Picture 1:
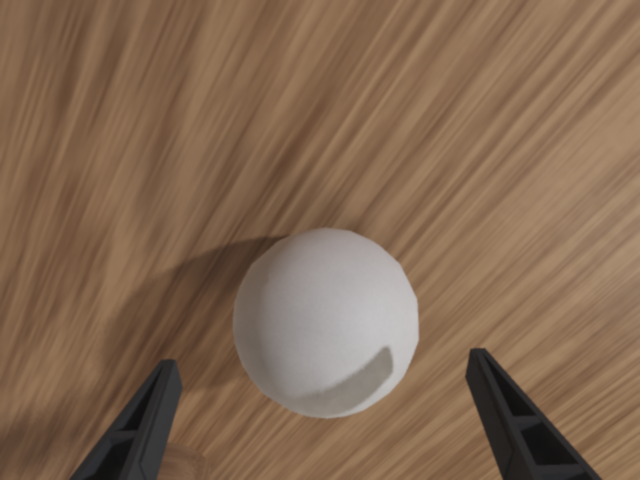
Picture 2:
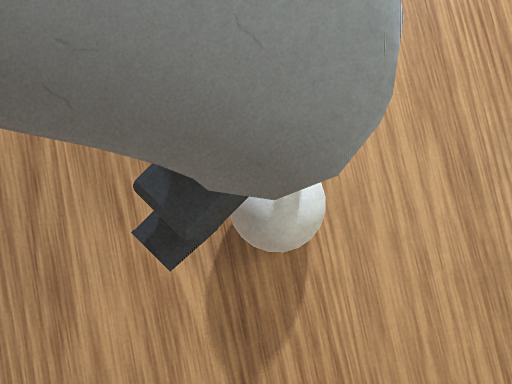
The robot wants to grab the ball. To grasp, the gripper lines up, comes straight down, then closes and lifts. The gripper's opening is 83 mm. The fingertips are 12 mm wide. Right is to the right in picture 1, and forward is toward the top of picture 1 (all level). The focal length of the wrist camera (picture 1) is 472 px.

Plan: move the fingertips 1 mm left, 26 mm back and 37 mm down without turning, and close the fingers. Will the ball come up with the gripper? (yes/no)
yes

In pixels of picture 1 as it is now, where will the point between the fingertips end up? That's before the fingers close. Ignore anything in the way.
(317, 342)

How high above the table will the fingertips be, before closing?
41 mm

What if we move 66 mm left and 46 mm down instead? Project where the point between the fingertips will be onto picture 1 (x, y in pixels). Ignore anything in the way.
(140, 277)

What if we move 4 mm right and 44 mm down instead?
(331, 277)
